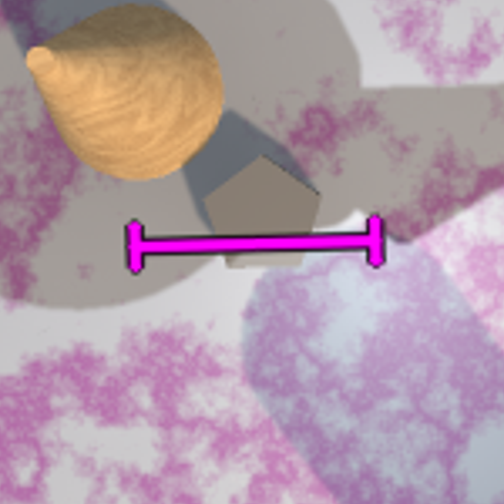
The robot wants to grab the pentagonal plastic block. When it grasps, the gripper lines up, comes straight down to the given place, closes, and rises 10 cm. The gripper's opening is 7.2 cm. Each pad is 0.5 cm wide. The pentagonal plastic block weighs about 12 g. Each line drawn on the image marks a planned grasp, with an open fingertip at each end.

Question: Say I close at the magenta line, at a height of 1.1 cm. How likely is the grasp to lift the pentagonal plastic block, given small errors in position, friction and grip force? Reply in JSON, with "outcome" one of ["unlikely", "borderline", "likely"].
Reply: {"outcome": "likely"}
